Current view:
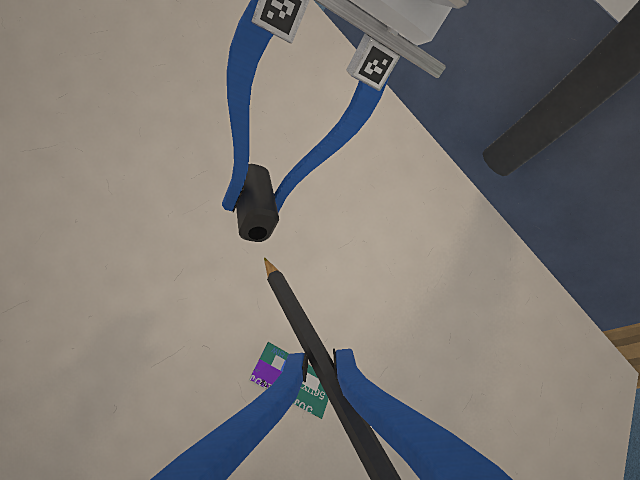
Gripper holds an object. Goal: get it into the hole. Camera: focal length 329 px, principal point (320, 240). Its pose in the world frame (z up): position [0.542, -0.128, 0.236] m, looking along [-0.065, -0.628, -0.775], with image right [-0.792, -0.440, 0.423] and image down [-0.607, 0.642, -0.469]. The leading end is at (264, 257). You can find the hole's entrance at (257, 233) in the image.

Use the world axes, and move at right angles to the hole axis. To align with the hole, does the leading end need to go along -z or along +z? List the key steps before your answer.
Move right ≈ -1.4 mm, along [-0.69, -0.64, 0.35]
Move to the far side ≈ 1.5 mm, along [-0.43, -0.02, -0.90]
z: -1.4 × 0.35 + 1.5 × -0.9 = -1.8 mm
So: -z

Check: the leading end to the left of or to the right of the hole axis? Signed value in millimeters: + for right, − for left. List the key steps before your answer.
Leading end at (264, 257), hole at (257, 233)
Gap along the axis ≈ 18.3 mm
Pushed straight in, it lands at (260, 230)
Its miss has a component of 2.8 px right
Scale that way ≈ 1.98 px/mm
Offset = 2.8 / 1.98 = 1.4 mm
So: 1.4

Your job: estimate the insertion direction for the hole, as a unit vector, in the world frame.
[0.58, -0.77, -0.26]

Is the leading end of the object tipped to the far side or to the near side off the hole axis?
Far side

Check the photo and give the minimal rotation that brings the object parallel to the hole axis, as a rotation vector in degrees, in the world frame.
[-11, -5, -9]

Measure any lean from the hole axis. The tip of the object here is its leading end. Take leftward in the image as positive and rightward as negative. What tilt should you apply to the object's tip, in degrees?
-13°

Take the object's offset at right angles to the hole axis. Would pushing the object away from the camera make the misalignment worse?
No

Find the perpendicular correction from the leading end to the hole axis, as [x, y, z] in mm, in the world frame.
[0.3, 0.9, -1.9]

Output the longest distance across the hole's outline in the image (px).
19 px

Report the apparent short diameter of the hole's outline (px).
13 px

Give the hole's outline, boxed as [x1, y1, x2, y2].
[248, 226, 267, 239]

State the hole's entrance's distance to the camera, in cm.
17.3 cm

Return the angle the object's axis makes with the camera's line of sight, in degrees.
44°

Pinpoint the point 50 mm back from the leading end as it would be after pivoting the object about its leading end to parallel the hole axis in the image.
(280, 358)

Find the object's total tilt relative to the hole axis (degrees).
15°
